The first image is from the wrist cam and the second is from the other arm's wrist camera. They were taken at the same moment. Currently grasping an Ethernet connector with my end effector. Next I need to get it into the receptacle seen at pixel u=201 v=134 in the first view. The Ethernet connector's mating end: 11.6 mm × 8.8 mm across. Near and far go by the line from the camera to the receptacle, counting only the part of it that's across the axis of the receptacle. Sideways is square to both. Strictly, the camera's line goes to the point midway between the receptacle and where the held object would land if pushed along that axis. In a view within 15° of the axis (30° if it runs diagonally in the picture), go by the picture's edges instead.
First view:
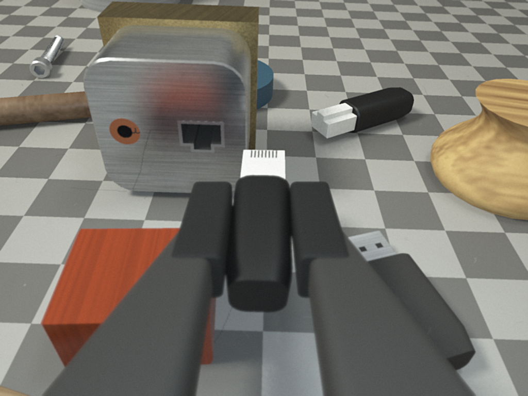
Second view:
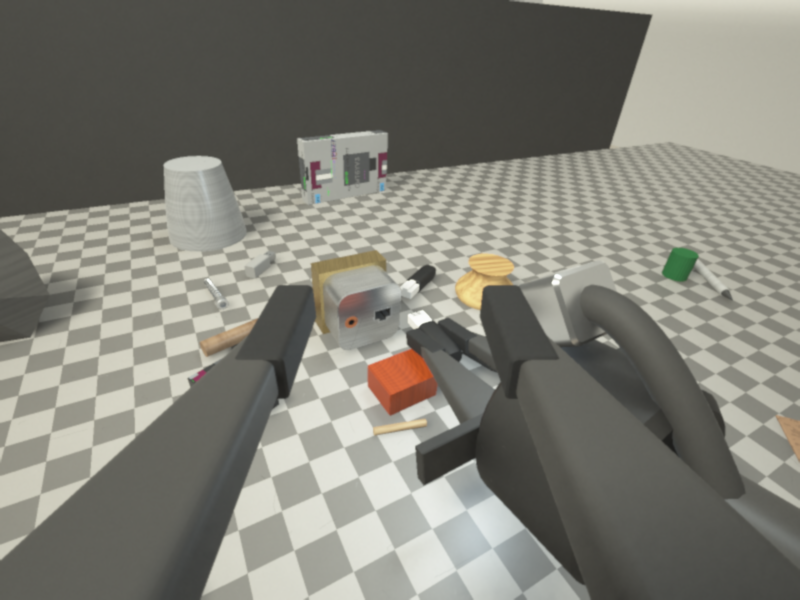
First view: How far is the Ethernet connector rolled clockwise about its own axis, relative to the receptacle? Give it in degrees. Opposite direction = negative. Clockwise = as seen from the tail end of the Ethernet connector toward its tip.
-2
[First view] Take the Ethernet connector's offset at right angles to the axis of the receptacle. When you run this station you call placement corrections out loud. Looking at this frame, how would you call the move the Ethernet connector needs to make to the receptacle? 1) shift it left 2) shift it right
1
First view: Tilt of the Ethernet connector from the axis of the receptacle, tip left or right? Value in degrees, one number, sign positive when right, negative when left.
1
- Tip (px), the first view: (264, 159)
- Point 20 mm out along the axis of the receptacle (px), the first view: (192, 173)
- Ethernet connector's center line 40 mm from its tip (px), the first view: (259, 265)
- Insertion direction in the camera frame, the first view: [0.01, -0.64, 0.76]
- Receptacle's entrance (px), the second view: (382, 313)
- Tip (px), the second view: (415, 316)
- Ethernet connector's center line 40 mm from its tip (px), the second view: (446, 350)
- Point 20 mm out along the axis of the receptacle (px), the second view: (396, 329)
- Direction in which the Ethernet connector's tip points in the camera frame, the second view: [-0.47, -0.51, 0.72]
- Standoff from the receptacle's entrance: 11.1 mm
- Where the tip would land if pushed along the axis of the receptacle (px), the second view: (407, 307)
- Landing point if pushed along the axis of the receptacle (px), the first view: (264, 138)
